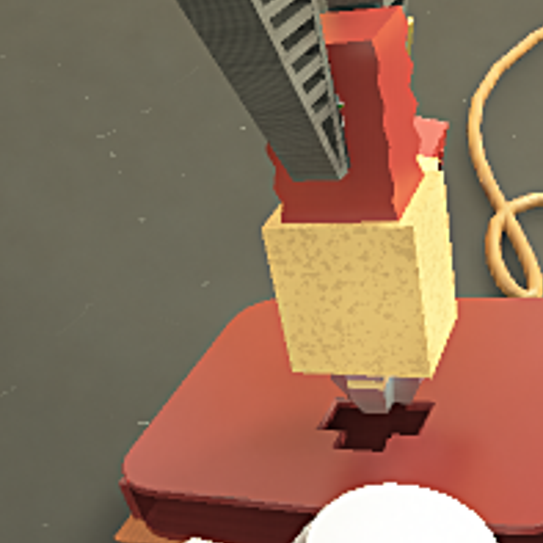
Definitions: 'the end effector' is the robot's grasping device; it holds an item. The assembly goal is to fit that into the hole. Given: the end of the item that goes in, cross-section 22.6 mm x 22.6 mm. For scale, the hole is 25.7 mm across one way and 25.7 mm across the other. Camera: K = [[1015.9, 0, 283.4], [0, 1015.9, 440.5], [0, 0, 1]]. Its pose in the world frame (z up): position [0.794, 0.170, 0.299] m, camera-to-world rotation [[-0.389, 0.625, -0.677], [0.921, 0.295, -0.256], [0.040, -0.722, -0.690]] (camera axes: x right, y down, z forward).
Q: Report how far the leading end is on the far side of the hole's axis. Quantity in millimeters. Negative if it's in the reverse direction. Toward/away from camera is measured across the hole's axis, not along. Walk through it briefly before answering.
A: Leading end at [383, 394], hole at [375, 415]
Gap along the axis ≈ 4.8 mm
Pushed straight in, it lands at [387, 410]
Its miss has a component of 2.7 px further from the camera
Scale that way ≈ 2.3 px/mm
Offset = 2.7 / 2.3 = 1.2 mm
Answer: 1.2
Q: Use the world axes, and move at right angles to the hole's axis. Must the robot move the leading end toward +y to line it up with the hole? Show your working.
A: Move to the right ≈ -3.2 mm, along [-0.45, 0.85, 0.27]
Move further from the camera ≈ -1.2 mm, along [-0.89, -0.43, -0.14]
y: -3.2 × 0.85 + -1.2 × -0.43 = -2.2 mm
Answer: No
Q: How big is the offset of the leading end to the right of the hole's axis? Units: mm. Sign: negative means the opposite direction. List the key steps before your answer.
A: Leading end at [383, 394], hole at [375, 415]
Gap along the axis ≈ 4.8 mm
Pushed straight in, it lands at [387, 410]
Its miss has a component of 12.8 px to the right
Scale that way ≈ 3.99 px/mm
Offset = 12.8 / 3.99 = 3.2 mm
Answer: 3.2
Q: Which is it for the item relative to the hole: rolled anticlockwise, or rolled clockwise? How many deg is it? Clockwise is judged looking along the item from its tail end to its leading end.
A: Anticlockwise, 4°
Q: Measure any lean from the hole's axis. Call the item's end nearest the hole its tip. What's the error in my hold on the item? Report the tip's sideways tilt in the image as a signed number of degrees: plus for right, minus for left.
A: -3°
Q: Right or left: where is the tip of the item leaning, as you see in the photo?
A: left
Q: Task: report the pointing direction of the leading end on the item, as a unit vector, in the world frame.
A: [0.02, 0.25, -0.97]
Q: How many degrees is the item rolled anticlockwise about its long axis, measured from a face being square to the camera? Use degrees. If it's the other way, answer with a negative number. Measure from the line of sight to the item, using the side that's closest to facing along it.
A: -20
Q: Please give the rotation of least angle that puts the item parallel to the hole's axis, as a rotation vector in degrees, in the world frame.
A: [3, 1, 0]
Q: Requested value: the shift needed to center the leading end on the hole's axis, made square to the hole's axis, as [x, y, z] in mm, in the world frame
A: [2.5, -2.2, -0.7]
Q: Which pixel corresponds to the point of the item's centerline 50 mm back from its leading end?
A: [355, 210]
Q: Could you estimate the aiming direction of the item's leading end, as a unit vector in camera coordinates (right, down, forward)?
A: [0.18, 0.79, 0.59]
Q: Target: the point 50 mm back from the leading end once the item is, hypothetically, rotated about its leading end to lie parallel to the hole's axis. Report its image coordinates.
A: [342, 212]
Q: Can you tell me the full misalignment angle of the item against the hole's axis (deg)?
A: 3°
